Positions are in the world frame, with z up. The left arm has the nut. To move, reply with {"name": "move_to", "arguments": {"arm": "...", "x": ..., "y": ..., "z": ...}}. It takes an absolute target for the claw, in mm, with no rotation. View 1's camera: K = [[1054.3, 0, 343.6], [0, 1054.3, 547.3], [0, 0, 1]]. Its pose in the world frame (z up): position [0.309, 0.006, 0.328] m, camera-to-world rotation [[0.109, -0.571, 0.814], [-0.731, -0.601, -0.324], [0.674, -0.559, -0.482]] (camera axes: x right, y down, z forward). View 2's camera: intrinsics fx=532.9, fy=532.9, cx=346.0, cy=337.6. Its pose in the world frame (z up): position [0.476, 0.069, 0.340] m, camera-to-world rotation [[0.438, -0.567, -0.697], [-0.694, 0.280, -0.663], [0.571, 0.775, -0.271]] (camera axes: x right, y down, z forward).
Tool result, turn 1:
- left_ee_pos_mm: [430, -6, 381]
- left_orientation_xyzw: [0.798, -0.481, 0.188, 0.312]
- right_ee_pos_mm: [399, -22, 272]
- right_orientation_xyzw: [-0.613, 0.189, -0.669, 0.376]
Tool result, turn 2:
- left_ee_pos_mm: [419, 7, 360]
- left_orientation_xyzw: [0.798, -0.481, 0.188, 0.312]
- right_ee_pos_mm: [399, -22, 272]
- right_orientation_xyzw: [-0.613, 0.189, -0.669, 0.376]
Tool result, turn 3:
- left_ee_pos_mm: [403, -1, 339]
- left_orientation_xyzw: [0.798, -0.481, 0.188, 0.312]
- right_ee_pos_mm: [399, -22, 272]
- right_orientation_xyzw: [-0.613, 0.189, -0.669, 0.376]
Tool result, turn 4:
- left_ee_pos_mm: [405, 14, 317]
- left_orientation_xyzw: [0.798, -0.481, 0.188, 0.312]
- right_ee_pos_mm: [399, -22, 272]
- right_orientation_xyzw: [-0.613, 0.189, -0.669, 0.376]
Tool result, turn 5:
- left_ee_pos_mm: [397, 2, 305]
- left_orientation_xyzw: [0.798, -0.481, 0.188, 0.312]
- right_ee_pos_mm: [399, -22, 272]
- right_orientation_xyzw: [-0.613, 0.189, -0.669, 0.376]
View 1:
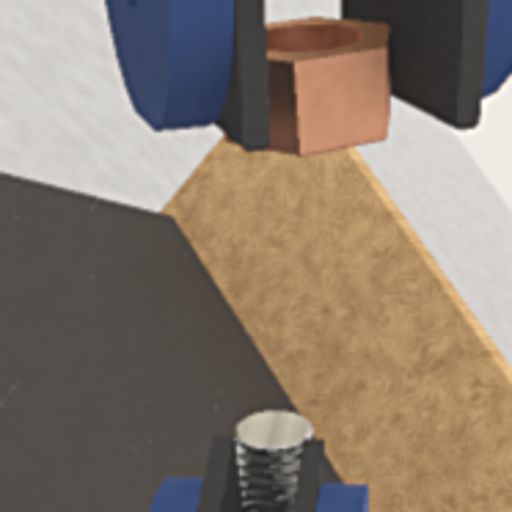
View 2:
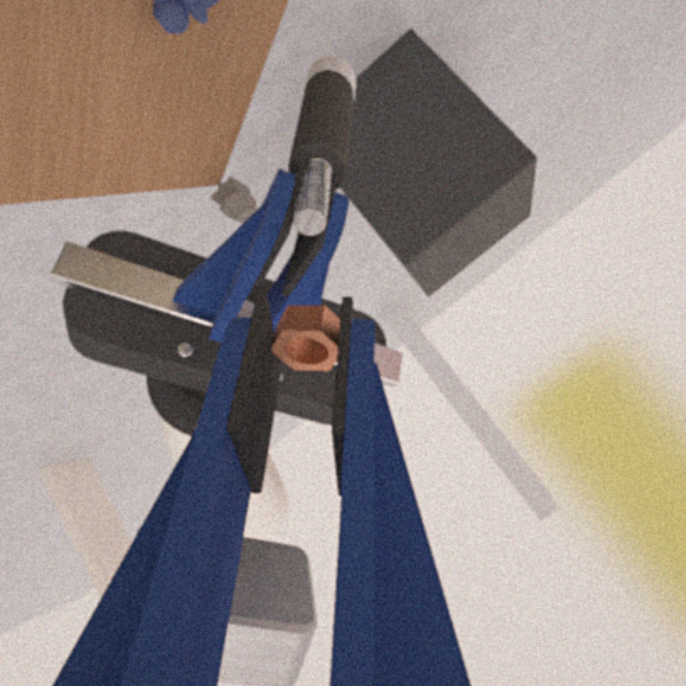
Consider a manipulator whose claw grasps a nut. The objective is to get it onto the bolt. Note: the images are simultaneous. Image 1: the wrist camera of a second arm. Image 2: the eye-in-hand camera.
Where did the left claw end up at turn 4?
[405, 14, 317]
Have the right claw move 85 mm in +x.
{"name": "move_to", "arguments": {"arm": "right", "x": 484, "y": -22, "z": 272}}
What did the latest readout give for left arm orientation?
[0.798, -0.481, 0.188, 0.312]
